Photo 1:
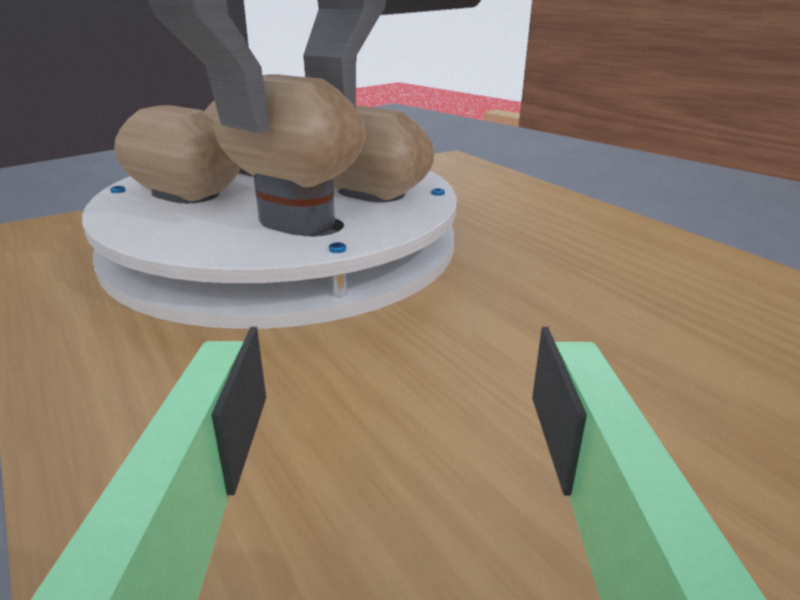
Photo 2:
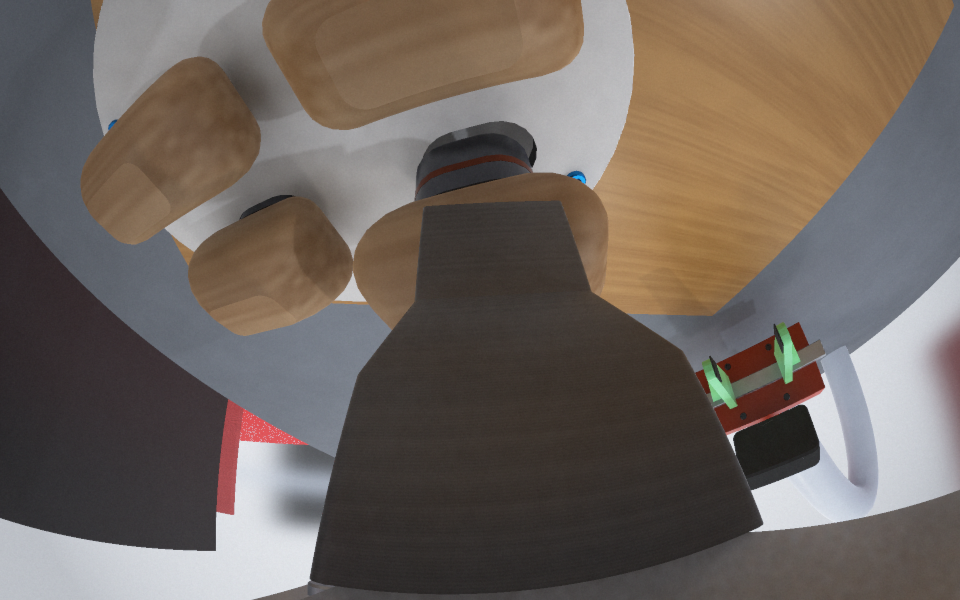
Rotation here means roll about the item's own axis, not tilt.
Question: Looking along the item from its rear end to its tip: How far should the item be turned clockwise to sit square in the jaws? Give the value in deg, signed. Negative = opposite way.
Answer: 12.7
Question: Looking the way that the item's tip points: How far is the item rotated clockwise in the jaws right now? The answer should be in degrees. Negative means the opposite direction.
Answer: -12.7
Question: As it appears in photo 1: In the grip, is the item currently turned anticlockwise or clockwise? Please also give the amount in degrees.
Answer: 12.7° anticlockwise
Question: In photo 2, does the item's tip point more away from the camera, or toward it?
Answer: Away
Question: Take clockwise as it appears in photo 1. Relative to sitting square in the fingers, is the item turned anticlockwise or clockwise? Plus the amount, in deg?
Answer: 12.7° anticlockwise
